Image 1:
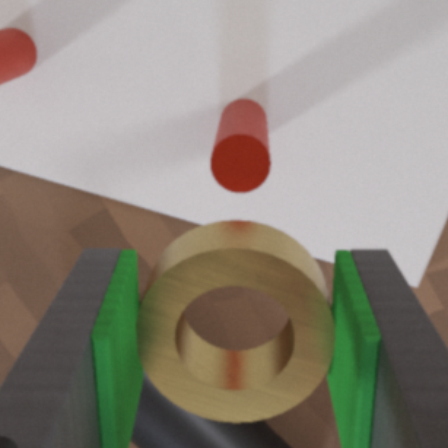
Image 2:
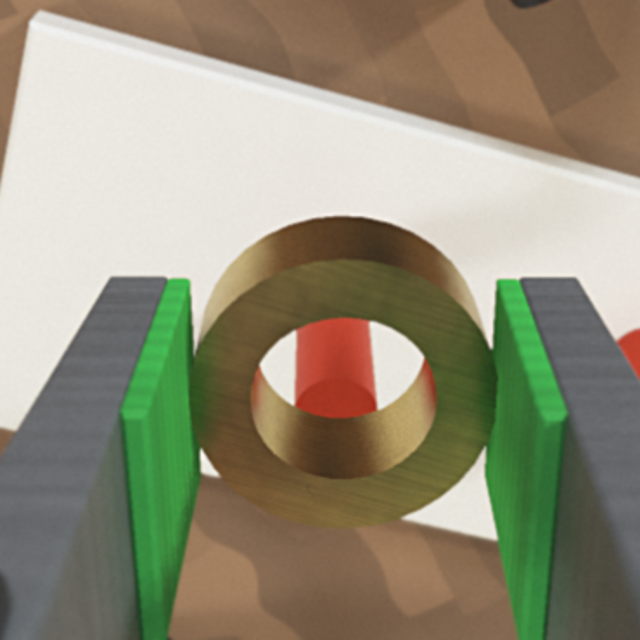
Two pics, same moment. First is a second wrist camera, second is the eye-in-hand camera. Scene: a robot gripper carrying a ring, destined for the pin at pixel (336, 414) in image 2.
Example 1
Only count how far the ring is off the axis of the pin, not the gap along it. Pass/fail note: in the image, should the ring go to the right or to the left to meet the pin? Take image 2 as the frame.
To the left

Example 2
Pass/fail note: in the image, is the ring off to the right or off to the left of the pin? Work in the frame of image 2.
Off to the right

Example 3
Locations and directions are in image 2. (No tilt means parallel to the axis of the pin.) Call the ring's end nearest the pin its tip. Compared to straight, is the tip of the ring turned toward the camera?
No

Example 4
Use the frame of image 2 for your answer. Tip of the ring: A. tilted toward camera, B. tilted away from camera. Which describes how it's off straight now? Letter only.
B

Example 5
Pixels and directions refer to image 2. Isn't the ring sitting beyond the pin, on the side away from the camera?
No

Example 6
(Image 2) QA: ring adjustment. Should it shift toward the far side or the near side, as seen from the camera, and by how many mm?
Far side, 19.5 mm
